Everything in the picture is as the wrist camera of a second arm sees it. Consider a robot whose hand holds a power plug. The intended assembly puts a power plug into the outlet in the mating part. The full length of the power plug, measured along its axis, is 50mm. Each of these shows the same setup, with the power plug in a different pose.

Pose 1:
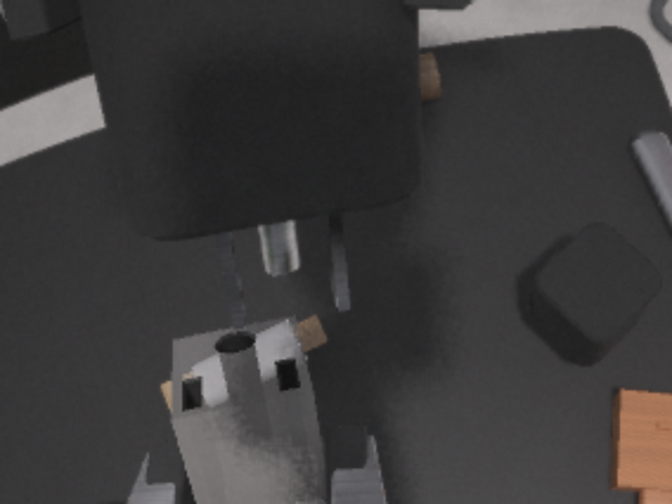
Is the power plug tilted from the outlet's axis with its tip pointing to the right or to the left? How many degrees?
0 degrees
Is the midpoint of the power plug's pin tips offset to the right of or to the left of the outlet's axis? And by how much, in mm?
Right, 8.1 mm
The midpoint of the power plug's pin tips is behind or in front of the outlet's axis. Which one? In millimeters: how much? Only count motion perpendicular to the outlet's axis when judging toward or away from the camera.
Behind, 0.1 mm
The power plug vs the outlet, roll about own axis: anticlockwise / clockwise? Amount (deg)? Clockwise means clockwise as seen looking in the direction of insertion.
Clockwise, 1 degree

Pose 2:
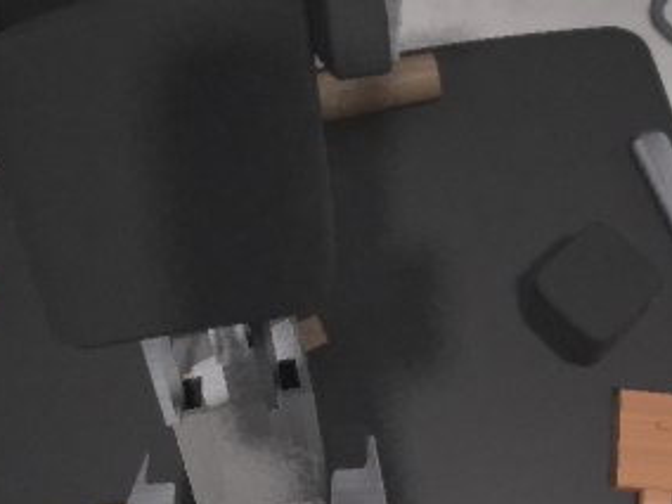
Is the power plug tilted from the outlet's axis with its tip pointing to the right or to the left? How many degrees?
Right, 1 degree
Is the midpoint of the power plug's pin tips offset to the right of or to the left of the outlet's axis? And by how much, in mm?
Left, 1.6 mm
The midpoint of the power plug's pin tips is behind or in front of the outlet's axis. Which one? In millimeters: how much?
In front, 4.8 mm
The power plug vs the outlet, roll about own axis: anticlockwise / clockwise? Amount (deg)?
Clockwise, 8 degrees

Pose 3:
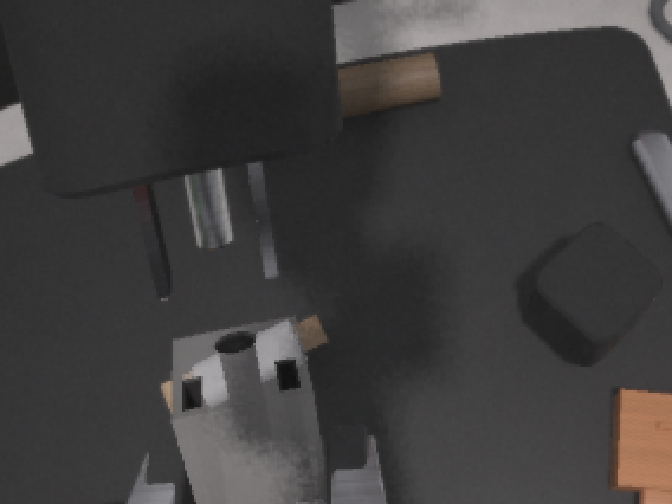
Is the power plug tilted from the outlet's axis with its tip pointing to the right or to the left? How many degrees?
0 degrees
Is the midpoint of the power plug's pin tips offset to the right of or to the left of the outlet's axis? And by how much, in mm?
0.0 mm
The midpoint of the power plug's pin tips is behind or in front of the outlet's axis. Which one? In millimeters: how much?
0.0 mm
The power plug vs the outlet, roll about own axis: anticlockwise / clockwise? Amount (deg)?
0 degrees

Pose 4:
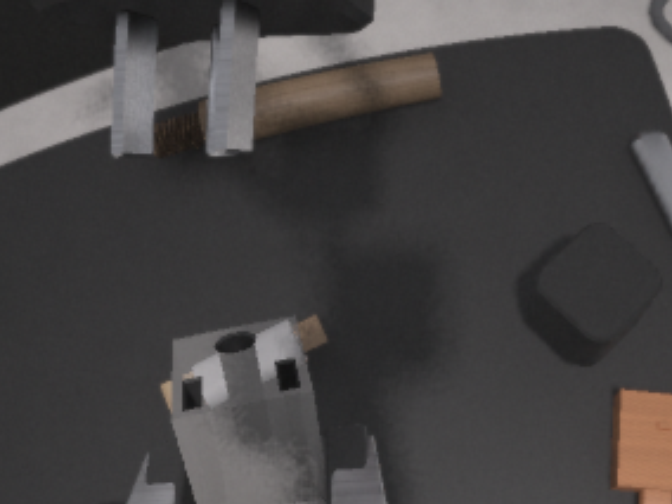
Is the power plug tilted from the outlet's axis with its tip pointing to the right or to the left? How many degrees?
Left, 12 degrees
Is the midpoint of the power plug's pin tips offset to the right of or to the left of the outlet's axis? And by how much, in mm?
Right, 0.6 mm
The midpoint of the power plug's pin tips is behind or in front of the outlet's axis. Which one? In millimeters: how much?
In front, 1.6 mm
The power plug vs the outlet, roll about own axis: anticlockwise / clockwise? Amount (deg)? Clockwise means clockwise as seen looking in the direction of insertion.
Clockwise, 26 degrees

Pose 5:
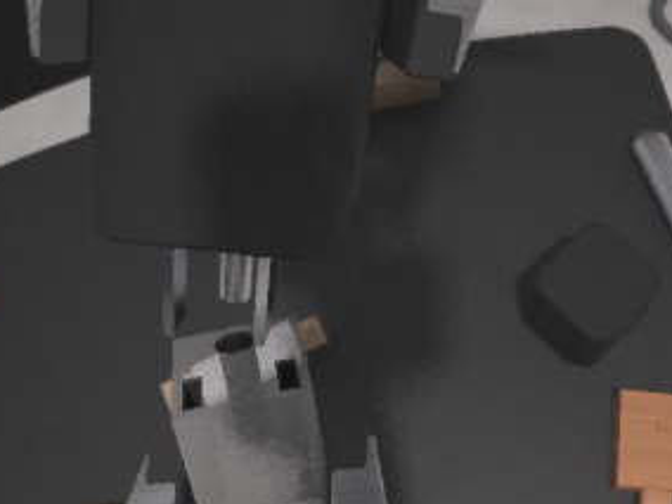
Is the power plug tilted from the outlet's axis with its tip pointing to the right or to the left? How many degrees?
Left, 12 degrees
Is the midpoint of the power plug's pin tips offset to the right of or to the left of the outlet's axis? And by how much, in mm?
Left, 0.1 mm
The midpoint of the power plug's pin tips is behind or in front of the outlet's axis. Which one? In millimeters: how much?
Behind, 11.1 mm
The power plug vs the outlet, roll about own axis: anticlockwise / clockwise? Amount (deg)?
Clockwise, 15 degrees

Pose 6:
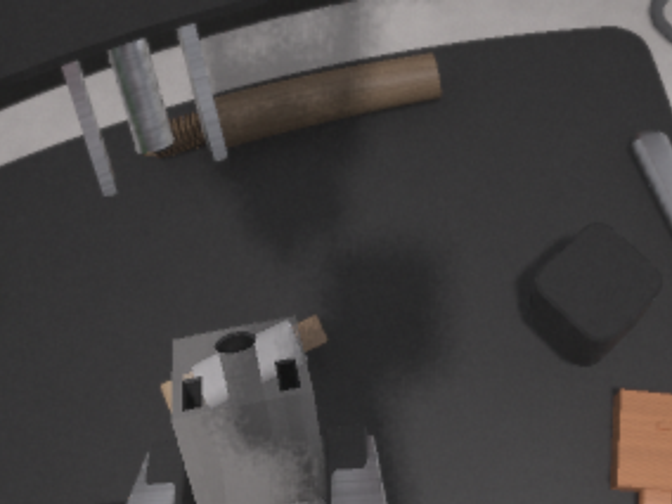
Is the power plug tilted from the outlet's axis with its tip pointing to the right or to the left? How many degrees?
Right, 5 degrees
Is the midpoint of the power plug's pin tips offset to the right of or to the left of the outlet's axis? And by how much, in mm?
Left, 4.3 mm
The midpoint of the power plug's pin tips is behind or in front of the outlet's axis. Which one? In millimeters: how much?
Behind, 2.1 mm
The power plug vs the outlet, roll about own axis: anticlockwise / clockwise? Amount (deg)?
Anticlockwise, 8 degrees

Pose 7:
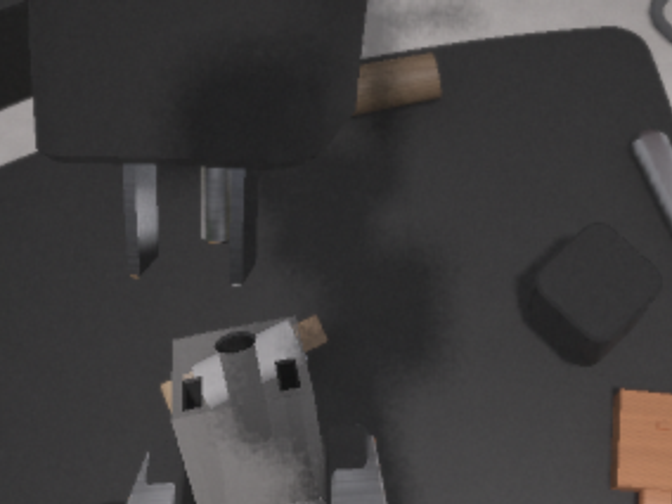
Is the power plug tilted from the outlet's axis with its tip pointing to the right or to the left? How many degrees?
Left, 10 degrees
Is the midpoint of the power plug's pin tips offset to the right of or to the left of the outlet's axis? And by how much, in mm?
Left, 1.2 mm
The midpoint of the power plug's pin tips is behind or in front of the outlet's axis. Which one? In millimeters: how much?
Behind, 1.4 mm
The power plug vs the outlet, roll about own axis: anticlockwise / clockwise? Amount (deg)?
Clockwise, 18 degrees

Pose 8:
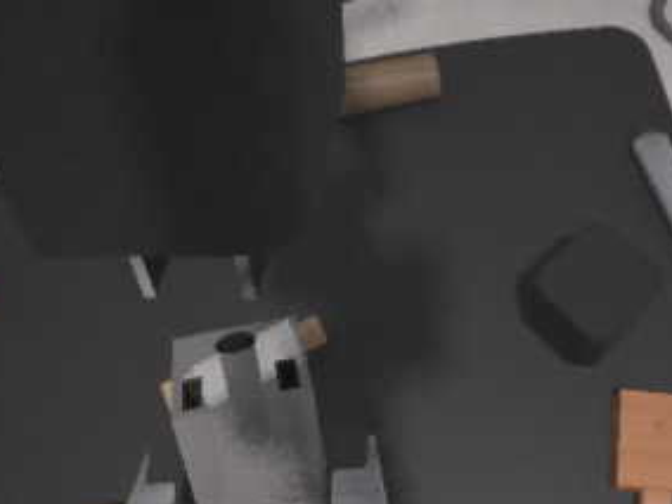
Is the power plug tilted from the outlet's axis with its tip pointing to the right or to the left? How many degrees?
Right, 3 degrees
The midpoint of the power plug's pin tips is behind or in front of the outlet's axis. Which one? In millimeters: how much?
Behind, 1.8 mm
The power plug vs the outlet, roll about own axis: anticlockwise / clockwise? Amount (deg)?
Clockwise, 18 degrees
